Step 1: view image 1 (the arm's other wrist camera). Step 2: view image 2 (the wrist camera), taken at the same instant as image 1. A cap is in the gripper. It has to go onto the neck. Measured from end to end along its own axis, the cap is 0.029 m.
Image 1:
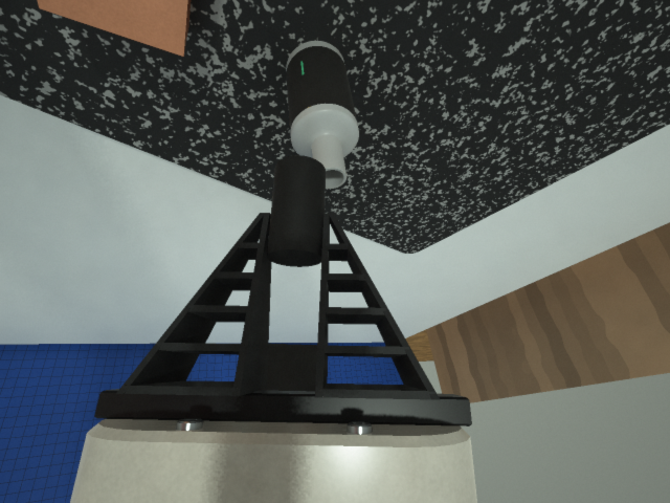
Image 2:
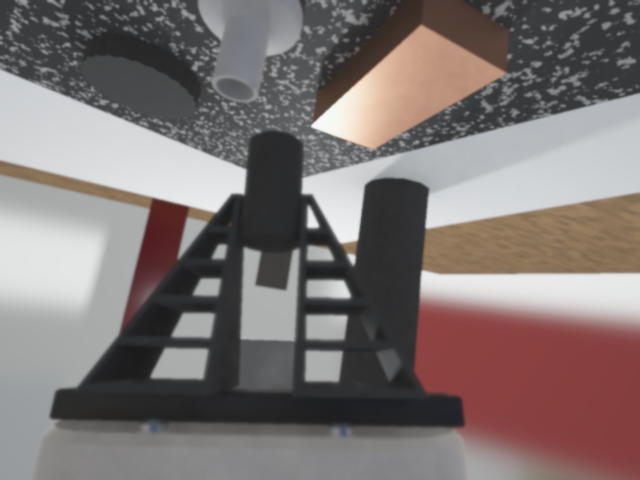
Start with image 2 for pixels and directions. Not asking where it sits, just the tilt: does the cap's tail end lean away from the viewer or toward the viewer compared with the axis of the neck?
Toward
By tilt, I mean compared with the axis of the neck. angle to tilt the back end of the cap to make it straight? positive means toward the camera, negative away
-10°
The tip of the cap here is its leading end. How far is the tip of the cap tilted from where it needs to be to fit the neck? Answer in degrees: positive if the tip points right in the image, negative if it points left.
-5°
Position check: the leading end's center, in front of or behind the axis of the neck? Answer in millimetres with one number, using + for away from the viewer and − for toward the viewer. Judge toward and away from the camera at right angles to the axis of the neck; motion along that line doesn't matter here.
+11.1
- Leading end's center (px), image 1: (300, 170)
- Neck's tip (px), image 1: (331, 178)
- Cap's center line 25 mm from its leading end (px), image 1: (296, 244)
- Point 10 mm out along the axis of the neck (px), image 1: (334, 201)
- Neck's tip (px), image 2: (235, 89)
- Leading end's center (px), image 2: (276, 146)
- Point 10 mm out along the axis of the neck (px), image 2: (227, 126)
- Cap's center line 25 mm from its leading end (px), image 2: (271, 228)
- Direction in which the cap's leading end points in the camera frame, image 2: [0.02, -0.94, 0.34]
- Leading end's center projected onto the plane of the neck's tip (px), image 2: (280, 123)
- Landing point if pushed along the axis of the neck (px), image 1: (299, 152)
